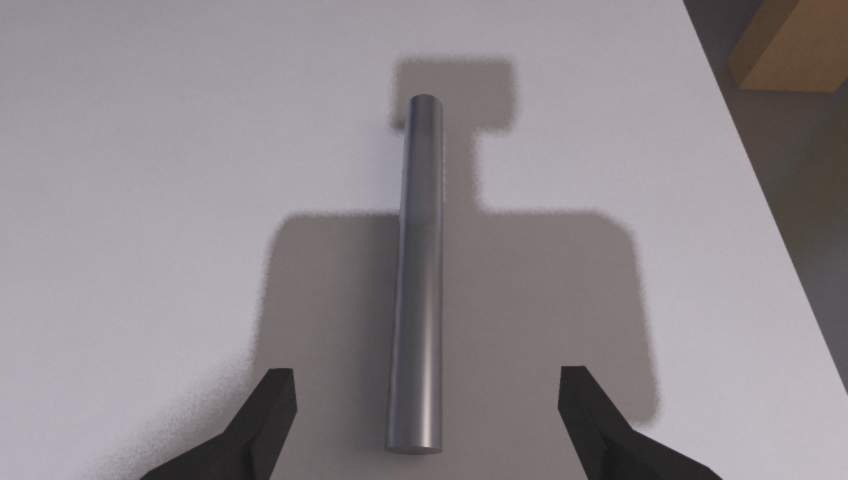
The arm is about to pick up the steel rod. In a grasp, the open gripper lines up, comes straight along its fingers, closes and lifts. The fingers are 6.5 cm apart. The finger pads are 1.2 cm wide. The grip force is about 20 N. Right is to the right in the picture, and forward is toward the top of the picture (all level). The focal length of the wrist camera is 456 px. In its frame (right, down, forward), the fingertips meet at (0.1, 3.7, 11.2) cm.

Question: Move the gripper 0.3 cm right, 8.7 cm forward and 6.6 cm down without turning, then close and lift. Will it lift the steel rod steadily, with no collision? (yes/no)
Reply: yes
